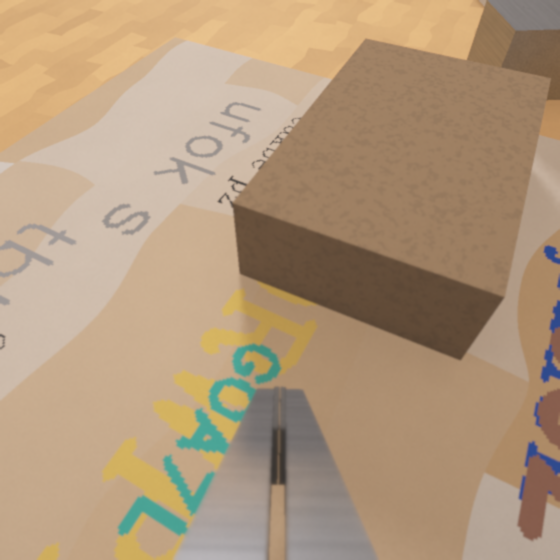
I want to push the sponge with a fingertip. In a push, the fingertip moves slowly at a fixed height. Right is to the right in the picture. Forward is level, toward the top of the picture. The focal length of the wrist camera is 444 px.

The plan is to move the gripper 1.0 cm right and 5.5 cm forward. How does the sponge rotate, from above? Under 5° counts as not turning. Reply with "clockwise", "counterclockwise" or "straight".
clockwise

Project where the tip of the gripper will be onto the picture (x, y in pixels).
(314, 229)

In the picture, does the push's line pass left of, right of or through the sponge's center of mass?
Left of it

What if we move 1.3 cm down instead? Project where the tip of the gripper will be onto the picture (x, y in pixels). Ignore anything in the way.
(280, 431)

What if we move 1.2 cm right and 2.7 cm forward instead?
(326, 308)

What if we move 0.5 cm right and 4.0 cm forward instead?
(297, 271)
